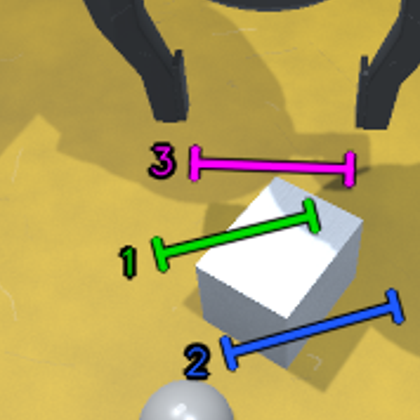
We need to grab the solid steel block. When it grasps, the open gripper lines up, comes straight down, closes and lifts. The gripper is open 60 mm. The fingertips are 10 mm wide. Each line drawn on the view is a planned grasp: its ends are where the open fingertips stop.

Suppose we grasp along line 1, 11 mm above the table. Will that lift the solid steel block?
No
